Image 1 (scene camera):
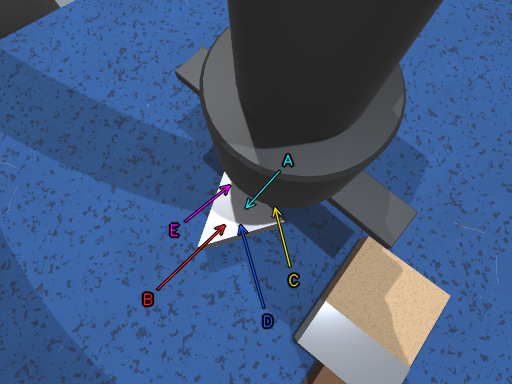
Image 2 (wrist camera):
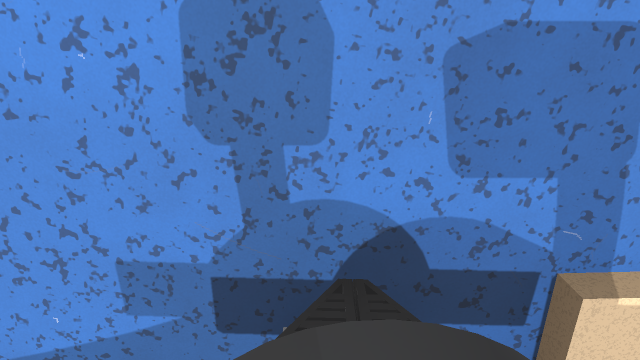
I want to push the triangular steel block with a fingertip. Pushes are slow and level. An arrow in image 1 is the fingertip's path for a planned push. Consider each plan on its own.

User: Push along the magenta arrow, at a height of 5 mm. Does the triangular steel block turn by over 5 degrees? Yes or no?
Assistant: Yes

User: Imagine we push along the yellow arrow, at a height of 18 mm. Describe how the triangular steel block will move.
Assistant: It slides, and turns counterclockwise by about 30° (seen from above).
